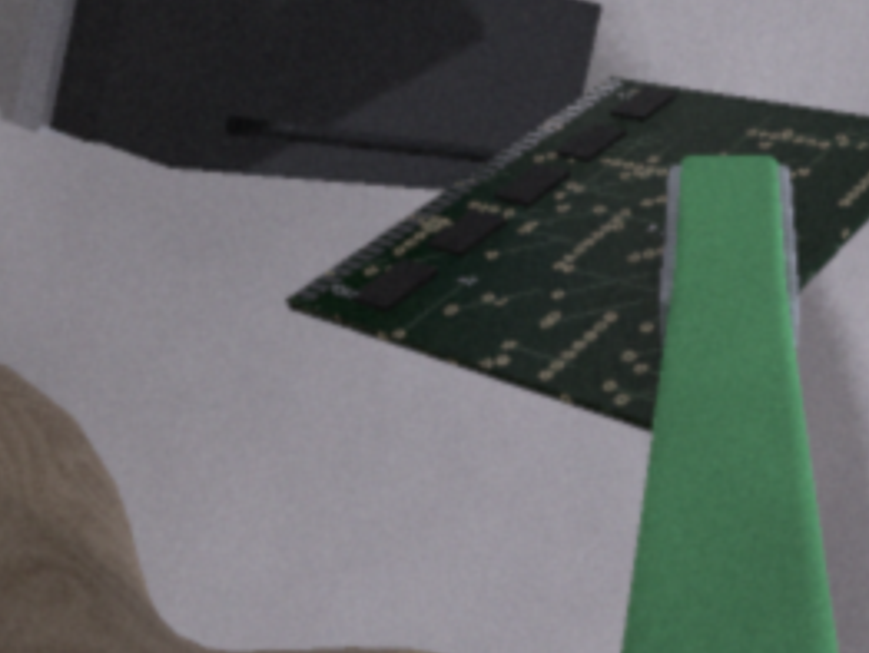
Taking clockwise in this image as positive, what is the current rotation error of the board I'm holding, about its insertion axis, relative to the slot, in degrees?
-31.8°
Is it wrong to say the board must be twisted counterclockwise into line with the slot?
Yes
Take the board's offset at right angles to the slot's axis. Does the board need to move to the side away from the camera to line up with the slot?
Yes
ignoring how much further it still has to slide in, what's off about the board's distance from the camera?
it's too close
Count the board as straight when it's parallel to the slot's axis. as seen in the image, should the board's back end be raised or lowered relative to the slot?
it should be lowered.
